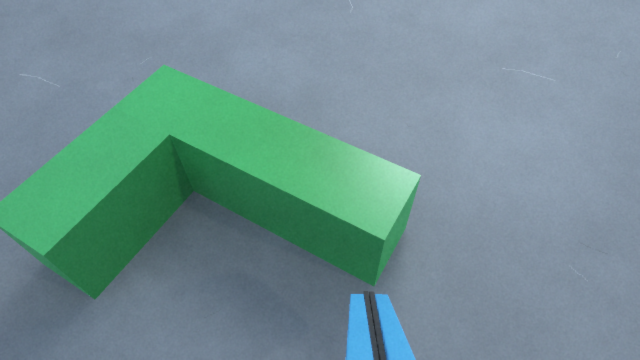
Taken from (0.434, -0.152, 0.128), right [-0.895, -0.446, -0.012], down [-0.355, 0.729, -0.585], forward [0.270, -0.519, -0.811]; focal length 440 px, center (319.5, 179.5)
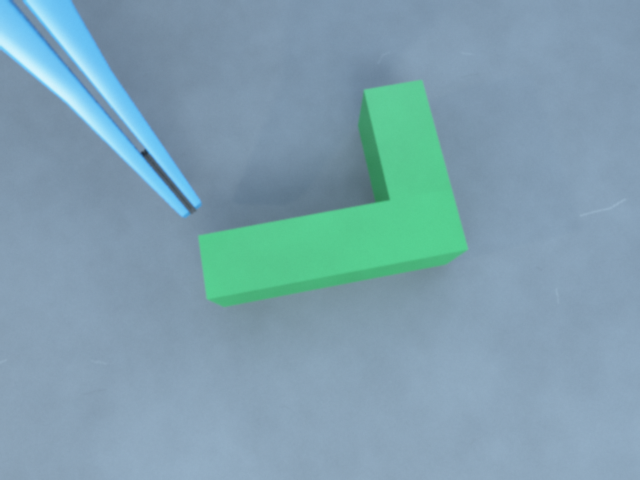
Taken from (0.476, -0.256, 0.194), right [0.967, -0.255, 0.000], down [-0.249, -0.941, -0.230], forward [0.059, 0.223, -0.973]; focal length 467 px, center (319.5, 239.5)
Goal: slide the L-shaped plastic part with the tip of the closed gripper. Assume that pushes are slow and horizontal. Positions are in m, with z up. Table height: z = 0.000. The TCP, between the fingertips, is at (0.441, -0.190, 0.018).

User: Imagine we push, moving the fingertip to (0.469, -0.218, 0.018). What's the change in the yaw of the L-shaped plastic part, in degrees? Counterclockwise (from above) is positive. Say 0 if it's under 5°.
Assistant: 14
